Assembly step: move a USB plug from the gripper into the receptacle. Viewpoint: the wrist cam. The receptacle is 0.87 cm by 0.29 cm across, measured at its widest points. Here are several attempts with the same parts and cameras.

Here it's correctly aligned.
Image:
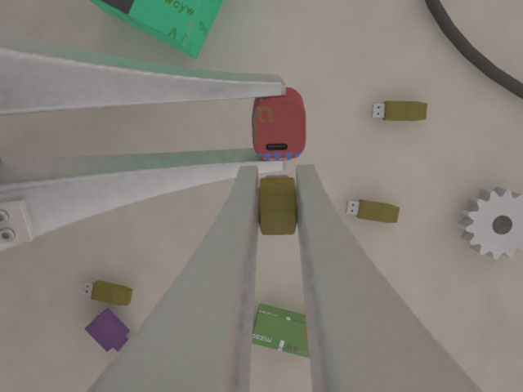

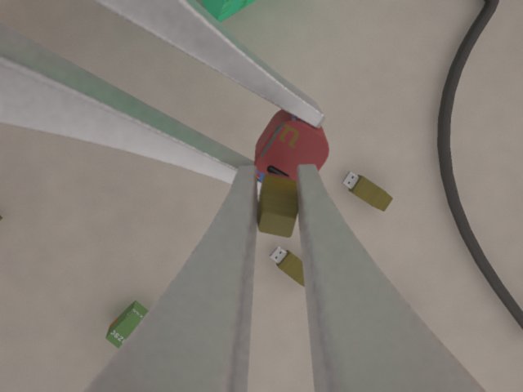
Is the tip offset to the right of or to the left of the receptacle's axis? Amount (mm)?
Right, 0.1 mm
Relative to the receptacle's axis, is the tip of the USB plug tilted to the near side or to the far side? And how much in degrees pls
Near side, 1°
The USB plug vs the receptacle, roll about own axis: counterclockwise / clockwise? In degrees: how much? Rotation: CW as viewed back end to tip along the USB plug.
Counterclockwise, 20°
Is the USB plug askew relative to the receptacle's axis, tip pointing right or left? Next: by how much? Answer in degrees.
Right, 2°
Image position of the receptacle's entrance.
x=278, y=173

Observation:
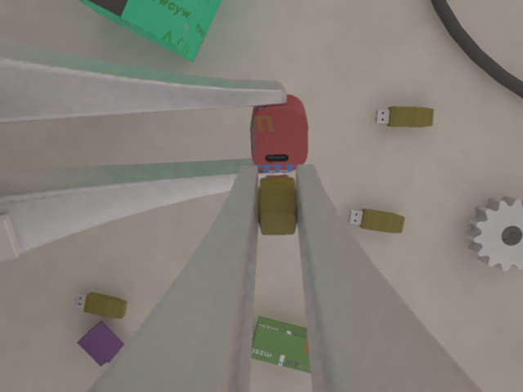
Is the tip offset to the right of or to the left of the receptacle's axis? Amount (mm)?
0.0 mm
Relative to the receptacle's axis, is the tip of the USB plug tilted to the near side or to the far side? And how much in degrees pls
0°
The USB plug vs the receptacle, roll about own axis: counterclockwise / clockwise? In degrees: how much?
0°
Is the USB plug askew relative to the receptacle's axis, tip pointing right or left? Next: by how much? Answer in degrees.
0°
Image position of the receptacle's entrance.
x=276, y=158

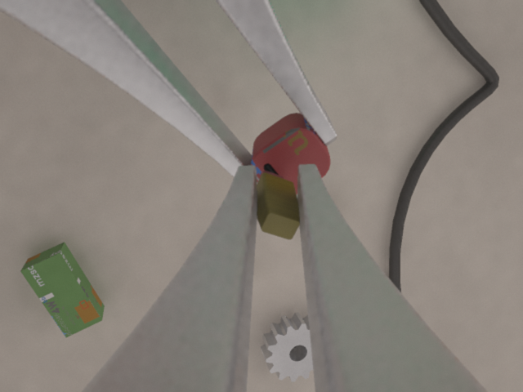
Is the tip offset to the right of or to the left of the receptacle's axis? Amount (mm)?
Left, 0.1 mm
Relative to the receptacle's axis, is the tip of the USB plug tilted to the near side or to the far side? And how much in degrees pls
Near side, 2°
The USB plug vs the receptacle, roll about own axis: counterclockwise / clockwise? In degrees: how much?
Counterclockwise, 31°
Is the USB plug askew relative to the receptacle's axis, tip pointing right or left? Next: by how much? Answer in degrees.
Left, 4°
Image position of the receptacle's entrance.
x=272, y=173

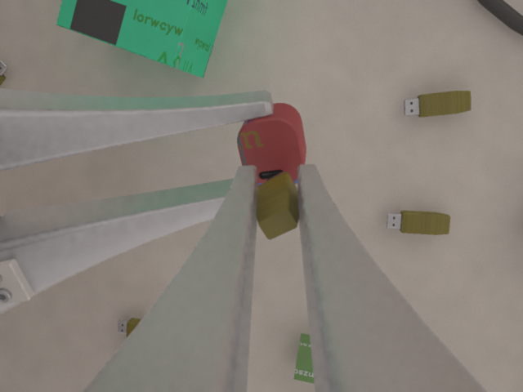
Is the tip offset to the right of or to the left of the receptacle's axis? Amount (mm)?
Right, 2.2 mm
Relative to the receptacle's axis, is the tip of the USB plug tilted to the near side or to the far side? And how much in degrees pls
Far side, 2°
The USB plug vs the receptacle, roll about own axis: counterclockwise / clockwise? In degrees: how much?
Counterclockwise, 18°
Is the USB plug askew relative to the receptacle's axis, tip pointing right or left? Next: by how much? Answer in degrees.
Left, 6°
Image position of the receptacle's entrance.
x=271, y=174

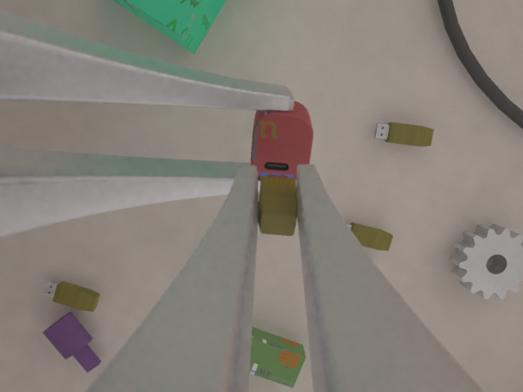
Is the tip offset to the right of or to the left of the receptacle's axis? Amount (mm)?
Right, 0.1 mm
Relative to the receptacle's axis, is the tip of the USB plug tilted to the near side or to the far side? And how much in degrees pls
0°
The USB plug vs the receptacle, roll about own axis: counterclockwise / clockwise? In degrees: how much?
0°
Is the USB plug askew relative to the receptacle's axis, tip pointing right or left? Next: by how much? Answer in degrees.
0°
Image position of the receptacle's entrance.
x=276, y=166

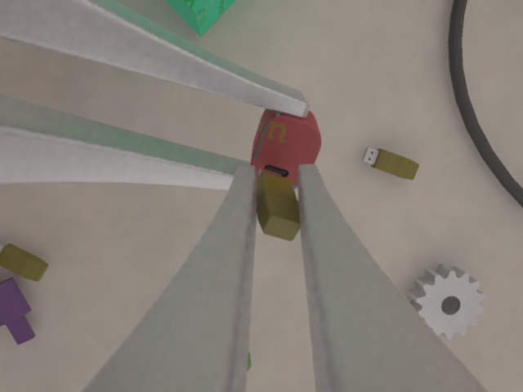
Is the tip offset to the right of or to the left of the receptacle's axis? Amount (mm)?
Left, 2.1 mm
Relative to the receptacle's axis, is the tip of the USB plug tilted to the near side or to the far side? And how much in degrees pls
Near side, 6°
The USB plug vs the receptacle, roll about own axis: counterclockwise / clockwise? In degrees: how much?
Clockwise, 5°
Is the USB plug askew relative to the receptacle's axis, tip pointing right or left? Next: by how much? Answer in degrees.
Left, 6°
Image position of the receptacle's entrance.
x=276, y=171

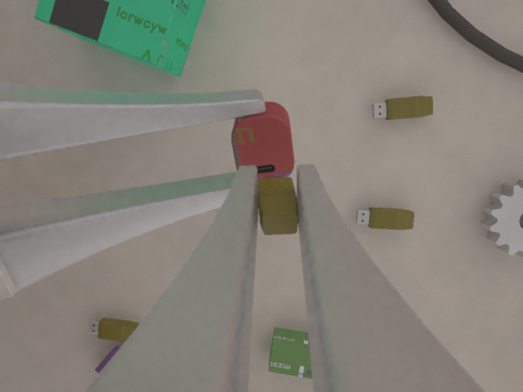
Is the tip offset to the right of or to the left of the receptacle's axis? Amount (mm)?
Right, 3.9 mm
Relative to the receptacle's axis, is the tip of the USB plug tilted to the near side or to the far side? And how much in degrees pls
Far side, 1°
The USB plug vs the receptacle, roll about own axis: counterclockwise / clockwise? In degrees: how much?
Clockwise, 6°
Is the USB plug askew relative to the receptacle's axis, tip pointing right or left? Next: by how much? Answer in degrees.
Left, 3°
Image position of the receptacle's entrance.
x=262, y=169
